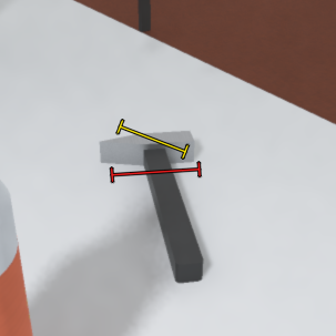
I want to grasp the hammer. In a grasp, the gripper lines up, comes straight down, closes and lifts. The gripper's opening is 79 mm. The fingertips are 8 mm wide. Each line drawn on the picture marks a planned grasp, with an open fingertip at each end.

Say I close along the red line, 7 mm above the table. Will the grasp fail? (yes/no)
no
